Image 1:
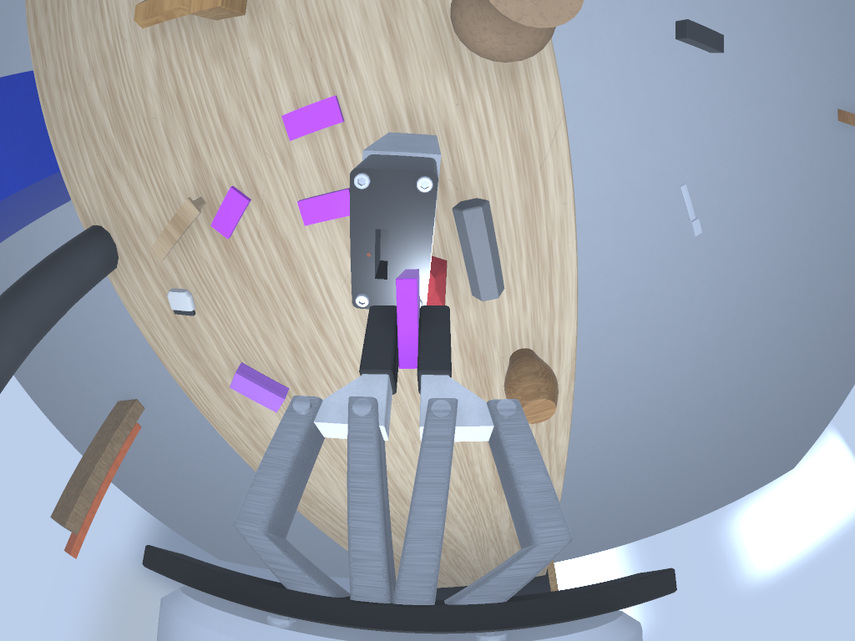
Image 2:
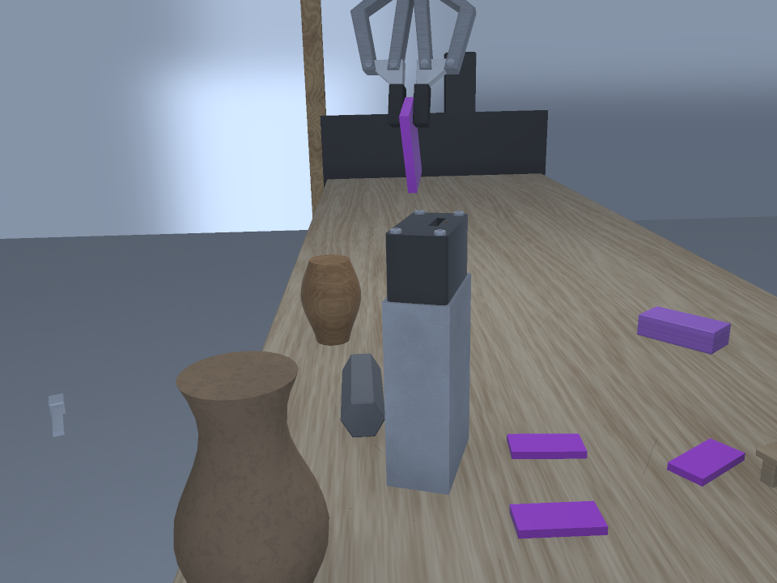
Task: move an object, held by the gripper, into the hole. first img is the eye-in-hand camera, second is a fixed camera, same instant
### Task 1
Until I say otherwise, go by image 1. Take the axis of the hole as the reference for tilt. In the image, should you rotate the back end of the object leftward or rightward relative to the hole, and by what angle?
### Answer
Rightward, 3.6°
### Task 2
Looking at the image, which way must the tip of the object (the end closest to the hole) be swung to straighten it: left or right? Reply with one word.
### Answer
left
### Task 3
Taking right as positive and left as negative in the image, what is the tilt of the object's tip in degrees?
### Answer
3.6°
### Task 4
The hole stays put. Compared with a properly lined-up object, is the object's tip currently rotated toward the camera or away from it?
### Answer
The tip is rotated 23.6° away from the camera.
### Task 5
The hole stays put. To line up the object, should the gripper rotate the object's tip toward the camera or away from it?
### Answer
Rotate the tip 23.6° toward the camera.
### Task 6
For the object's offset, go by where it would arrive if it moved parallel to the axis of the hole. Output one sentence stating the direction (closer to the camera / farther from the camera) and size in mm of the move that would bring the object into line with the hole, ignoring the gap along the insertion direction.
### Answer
Move it 6.5 mm closer to the camera.
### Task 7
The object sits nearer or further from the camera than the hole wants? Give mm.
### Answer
Further, 6.5 mm.
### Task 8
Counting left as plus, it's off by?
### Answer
-16.9 mm
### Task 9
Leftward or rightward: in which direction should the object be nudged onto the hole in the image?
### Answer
Leftward
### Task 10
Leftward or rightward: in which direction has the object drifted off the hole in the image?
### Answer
Rightward
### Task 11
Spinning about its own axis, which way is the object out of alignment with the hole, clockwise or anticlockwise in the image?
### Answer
It's out anticlockwise.
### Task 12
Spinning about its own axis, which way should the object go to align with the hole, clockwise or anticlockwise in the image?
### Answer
It should go clockwise.
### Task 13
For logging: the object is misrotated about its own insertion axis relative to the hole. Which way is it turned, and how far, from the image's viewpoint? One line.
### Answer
counterclockwise 5.5 degrees
